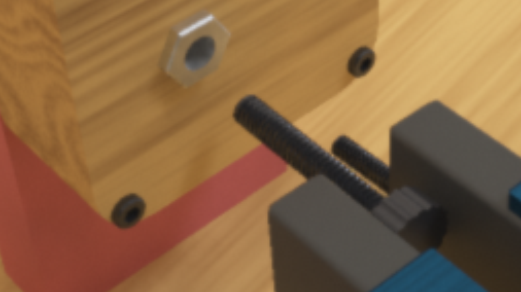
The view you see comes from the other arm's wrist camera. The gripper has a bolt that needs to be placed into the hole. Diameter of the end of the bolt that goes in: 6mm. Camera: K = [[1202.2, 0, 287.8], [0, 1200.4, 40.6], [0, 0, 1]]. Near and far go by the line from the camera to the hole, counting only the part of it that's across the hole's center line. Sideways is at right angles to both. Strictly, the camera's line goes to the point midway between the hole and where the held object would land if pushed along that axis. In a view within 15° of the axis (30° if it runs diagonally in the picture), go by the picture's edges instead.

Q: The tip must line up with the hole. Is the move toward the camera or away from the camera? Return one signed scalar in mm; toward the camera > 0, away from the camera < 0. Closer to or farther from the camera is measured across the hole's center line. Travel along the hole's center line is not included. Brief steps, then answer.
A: Tip at (245, 108), hole at (200, 53)
Gap along the axis ≈ 2.8 mm
Pushed straight in, it lands at (235, 100)
Its miss has a component of 56.2 px away from the camera
Scale that way ≈ 3.55 px/mm
Offset = 56.2 / 3.55 = 15.8 mm
Final answer: +15.8
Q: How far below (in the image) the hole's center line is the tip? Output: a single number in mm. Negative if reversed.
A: +2.8
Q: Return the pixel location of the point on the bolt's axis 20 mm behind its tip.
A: (320, 168)
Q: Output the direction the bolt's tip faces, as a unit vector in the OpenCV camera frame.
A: [-0.64, -0.46, 0.61]
